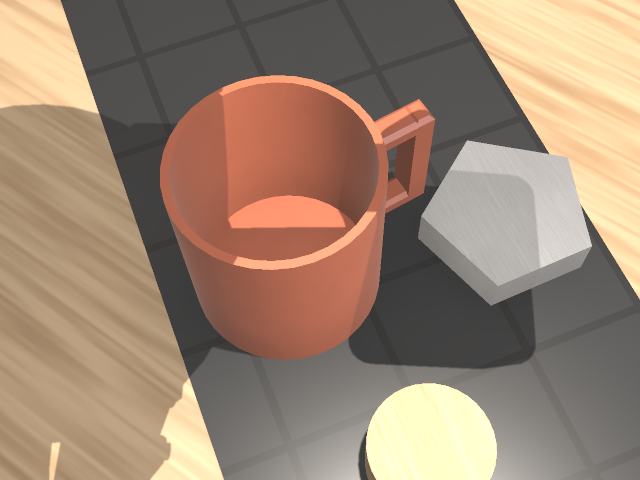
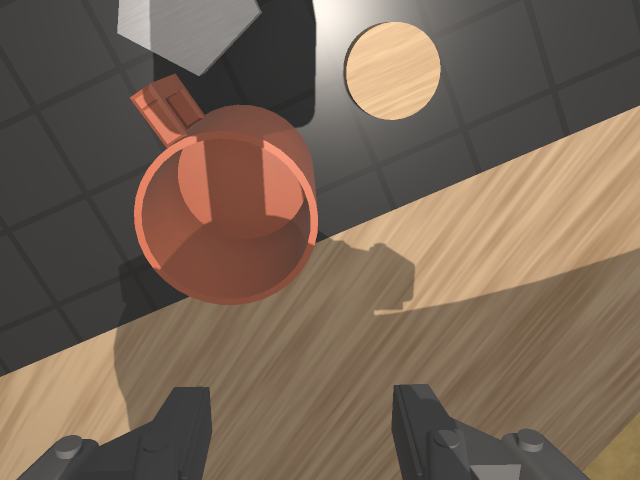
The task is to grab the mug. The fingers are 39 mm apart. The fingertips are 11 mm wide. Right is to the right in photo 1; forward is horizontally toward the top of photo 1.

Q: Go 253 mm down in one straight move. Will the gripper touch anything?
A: Yes.
